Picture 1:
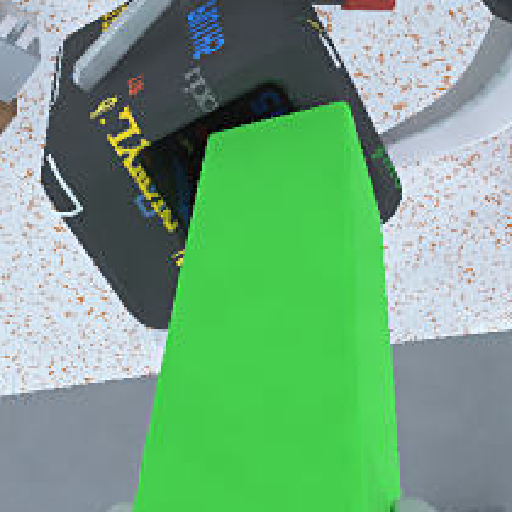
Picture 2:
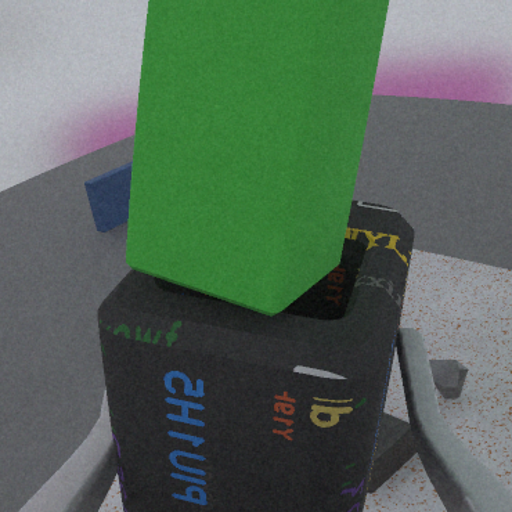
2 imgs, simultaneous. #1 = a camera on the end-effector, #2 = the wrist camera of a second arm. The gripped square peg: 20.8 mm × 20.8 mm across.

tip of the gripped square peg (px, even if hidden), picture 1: (296, 178)
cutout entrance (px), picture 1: (243, 181)
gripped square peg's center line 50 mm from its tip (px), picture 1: (286, 368)
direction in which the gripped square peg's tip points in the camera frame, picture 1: [0.05, -0.64, 0.77]
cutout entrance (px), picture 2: (271, 258)
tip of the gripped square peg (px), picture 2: (236, 267)
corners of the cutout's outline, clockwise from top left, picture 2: (216, 211), (369, 235), (341, 319), (155, 285)
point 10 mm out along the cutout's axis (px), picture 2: (274, 189)
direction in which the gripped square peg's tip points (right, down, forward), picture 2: [-0.14, 0.87, 0.48]
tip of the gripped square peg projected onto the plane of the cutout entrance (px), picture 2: (236, 279)
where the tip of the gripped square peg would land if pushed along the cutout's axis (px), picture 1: (294, 173)

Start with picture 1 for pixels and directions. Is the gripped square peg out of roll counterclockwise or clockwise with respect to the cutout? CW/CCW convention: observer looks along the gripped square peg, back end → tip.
clockwise

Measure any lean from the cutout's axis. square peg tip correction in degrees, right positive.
-8
